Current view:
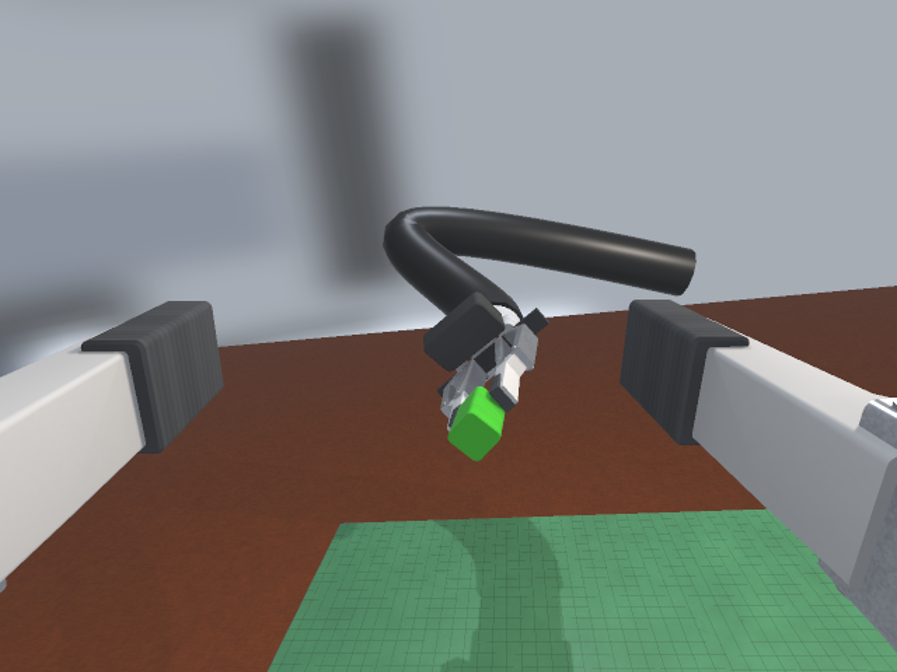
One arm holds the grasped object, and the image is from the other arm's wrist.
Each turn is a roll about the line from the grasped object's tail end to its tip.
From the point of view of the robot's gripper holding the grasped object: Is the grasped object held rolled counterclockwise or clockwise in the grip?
Clockwise
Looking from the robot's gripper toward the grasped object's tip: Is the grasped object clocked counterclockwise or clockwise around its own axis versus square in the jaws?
Clockwise
